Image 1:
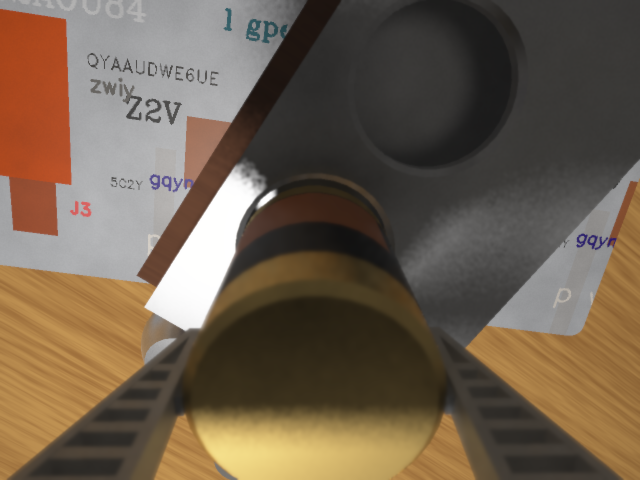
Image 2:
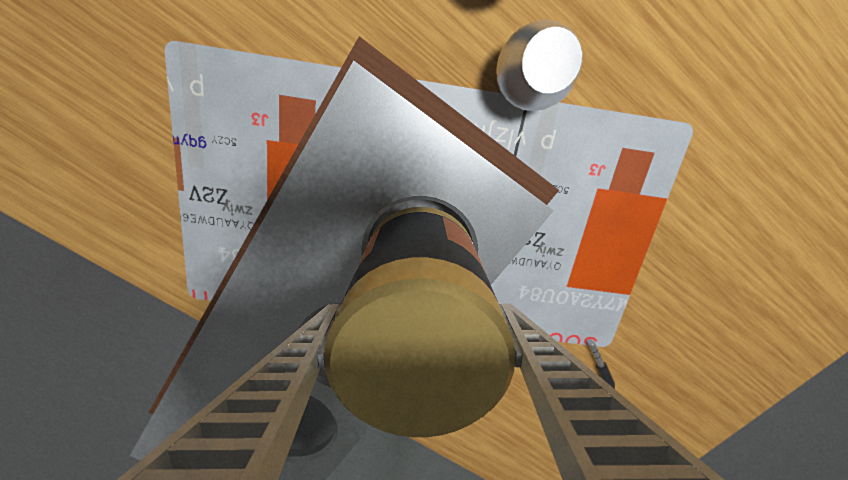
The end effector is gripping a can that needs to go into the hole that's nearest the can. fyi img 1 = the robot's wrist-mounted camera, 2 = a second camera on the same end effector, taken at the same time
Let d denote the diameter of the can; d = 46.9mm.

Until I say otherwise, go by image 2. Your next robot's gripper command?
It's lined up and straight, so push it straight in.
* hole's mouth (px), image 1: (314, 252)
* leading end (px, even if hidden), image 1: (314, 256)
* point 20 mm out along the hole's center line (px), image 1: (315, 277)
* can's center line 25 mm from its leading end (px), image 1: (314, 290)
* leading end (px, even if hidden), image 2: (420, 257)
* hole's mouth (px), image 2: (419, 253)
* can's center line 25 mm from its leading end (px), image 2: (420, 283)
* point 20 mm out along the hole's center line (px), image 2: (419, 272)
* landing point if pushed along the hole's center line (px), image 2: (420, 254)
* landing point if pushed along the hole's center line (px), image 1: (314, 251)
